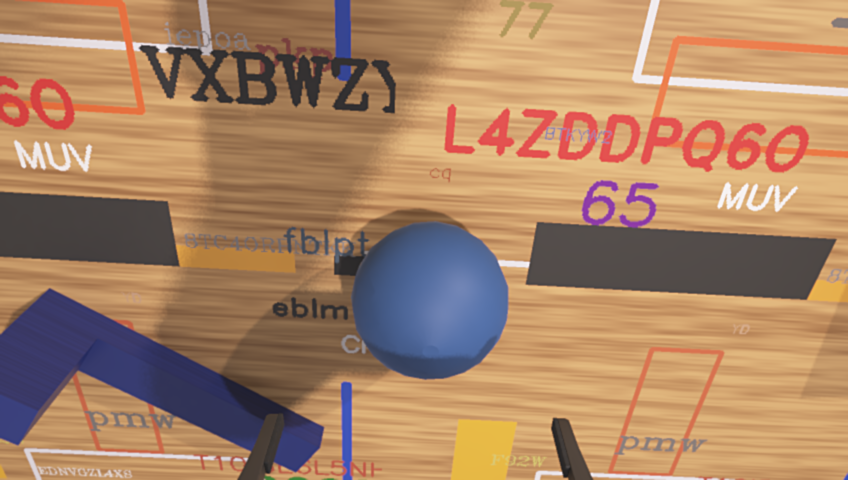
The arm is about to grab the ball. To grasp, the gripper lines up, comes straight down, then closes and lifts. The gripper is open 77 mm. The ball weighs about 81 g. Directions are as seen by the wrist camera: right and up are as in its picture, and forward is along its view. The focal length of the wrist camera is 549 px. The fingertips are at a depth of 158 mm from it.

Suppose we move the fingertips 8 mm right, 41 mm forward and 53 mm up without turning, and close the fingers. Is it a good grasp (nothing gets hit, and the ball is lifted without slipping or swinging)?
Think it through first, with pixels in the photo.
Open fingertips: (335, 235) and (548, 239)
Their height above the table: 42 mm
Way in: clear.
Between the pads: nothing. They close 2 mm to the side of it.
Answer: No
